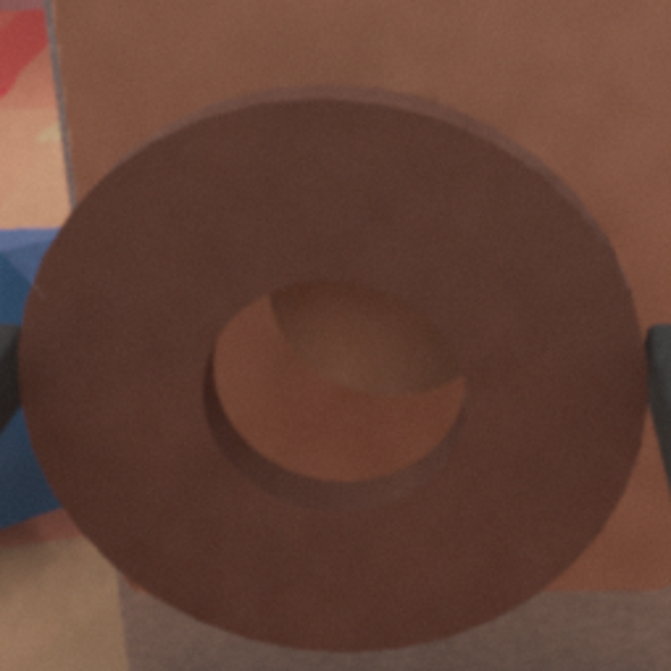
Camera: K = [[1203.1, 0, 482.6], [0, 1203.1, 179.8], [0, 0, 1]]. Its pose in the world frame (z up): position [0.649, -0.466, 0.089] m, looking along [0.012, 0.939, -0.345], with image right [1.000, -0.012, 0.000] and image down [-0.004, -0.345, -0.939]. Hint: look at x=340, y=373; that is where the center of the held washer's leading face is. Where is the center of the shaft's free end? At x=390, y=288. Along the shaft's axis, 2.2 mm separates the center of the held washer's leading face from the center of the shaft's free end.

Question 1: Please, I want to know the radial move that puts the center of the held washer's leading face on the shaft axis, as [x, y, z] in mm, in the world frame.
[4.9, 0.0, 7.8]

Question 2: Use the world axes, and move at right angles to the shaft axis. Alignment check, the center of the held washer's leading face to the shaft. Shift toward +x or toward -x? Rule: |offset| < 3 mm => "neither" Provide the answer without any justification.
+x

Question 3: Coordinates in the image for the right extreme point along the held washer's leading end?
x=633, y=421

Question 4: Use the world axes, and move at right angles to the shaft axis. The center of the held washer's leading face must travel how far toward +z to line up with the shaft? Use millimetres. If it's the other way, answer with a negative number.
7.8

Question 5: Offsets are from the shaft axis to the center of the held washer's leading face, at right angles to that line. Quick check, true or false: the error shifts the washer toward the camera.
False

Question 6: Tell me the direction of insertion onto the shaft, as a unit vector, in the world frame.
[0.00, 1.00, 0.00]

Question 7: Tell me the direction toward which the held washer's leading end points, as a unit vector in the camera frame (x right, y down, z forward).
[0.00, -0.34, 0.94]

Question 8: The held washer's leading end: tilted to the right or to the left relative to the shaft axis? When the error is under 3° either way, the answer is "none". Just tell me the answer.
none

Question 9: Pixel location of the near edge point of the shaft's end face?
x=410, y=176

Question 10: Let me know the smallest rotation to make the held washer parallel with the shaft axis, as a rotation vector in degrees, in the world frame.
[0, 0, 1]
